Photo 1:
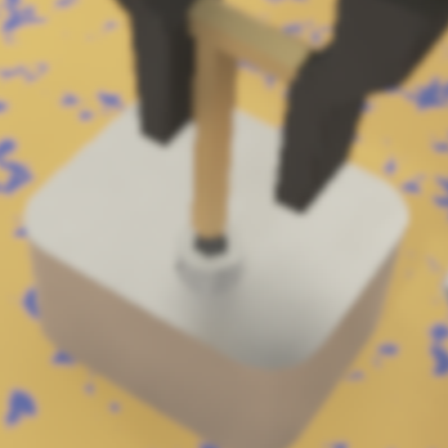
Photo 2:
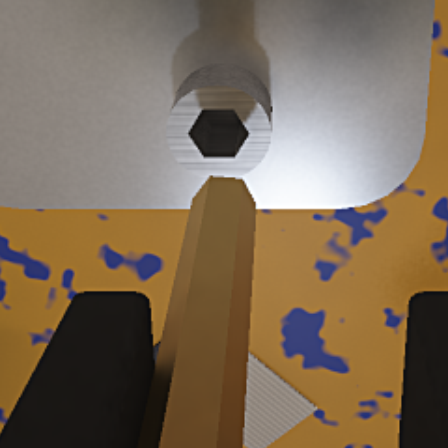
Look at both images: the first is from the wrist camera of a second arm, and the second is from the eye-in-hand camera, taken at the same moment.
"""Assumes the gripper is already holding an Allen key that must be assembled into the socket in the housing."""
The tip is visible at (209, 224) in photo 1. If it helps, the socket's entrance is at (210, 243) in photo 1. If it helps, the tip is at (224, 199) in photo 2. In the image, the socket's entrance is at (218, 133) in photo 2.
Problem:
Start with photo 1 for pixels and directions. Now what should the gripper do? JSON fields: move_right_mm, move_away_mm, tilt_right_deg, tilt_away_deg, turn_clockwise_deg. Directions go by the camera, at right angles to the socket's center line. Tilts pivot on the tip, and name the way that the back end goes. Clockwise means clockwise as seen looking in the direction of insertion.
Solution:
{"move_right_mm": 0.5, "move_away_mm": 3.6, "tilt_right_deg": 0, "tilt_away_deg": 0, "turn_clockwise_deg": -5}
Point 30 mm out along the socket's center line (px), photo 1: (217, 128)
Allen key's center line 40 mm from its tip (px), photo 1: (218, 53)
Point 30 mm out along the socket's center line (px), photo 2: (187, 303)
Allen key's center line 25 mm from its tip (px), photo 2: (199, 379)
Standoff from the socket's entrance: 9.4 mm
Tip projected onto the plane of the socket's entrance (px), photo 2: (230, 157)
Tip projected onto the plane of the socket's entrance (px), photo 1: (207, 257)
